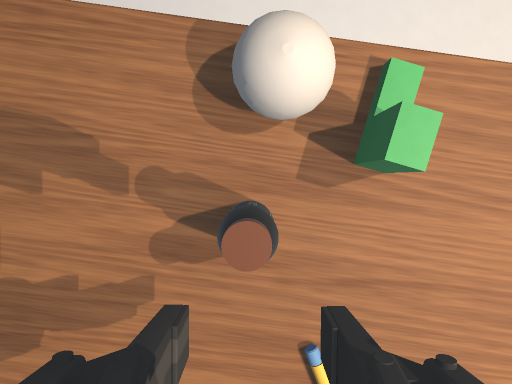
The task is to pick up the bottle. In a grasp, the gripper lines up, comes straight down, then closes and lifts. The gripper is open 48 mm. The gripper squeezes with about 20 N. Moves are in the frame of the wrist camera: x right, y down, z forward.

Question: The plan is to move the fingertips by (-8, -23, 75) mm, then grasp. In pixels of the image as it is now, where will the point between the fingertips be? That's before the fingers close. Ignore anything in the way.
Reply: (242, 239)

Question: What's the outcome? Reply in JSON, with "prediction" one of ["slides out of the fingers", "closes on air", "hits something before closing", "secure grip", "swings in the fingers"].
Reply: {"prediction": "secure grip"}

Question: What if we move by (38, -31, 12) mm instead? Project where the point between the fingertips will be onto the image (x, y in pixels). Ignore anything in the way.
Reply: (349, 242)
